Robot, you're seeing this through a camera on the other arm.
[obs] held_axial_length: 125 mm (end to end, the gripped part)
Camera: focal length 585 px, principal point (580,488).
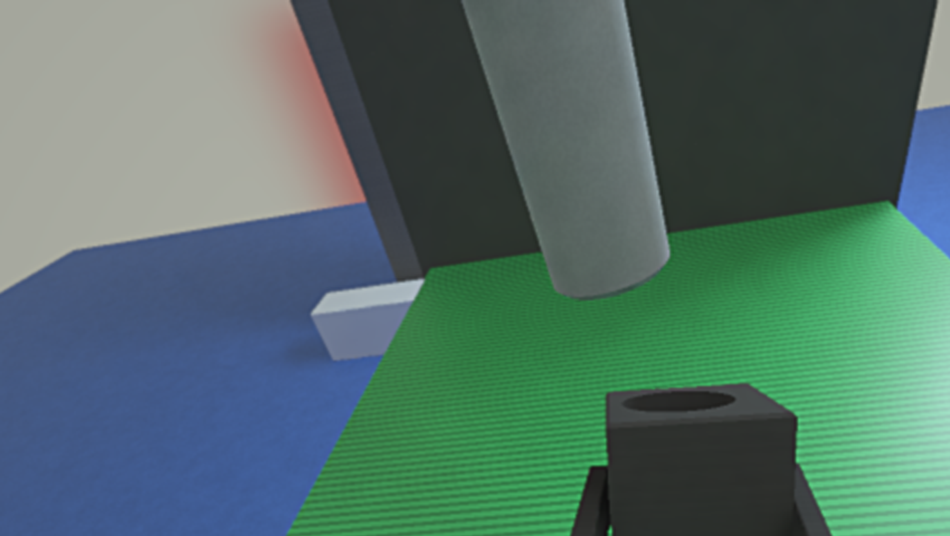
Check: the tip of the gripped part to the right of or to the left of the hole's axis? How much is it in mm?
Left, 15.2 mm
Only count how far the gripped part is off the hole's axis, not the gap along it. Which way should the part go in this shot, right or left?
It should go right.
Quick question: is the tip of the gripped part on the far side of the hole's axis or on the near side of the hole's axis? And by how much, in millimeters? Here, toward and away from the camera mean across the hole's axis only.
Unclear from this view: probably between 8.0 mm to the near side and 3.0 mm to the far side. I'd look again from closer, or from another side.
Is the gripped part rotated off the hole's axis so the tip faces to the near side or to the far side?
Far side
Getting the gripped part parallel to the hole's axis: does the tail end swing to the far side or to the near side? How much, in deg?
Far side, 23°
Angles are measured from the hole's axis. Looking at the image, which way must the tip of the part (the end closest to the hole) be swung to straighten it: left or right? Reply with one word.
left
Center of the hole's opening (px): (677,400)
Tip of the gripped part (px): (612,275)
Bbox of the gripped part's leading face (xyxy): [564, 253, 662, 300]
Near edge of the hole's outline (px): (681,411)
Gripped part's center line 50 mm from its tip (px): (548,21)
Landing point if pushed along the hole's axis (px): (619,406)
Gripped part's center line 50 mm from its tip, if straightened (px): (599,28)
